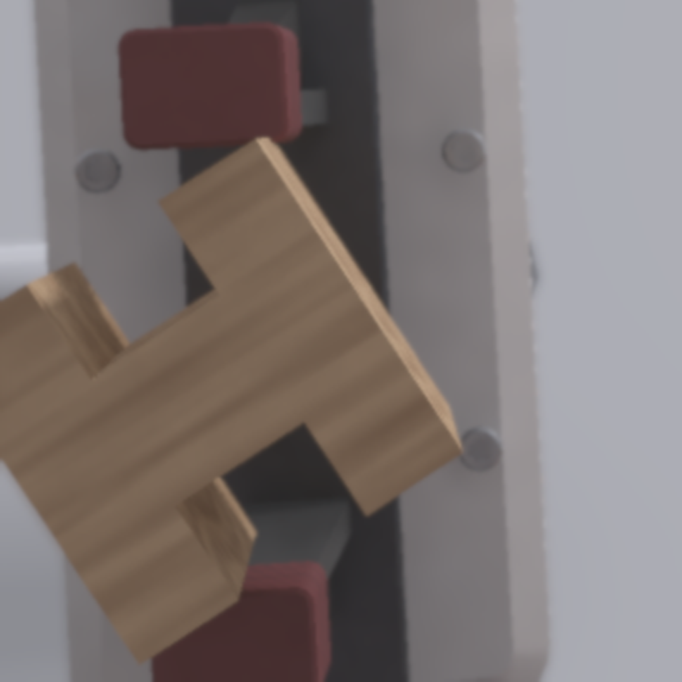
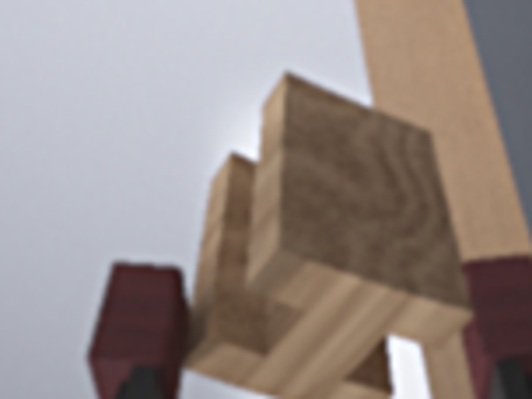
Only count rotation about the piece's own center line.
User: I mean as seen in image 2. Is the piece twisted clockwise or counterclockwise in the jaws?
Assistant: clockwise

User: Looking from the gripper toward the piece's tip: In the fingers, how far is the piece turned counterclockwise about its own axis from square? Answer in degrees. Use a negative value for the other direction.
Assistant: -30

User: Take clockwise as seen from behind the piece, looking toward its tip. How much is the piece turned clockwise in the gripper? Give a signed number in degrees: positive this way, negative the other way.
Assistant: 30
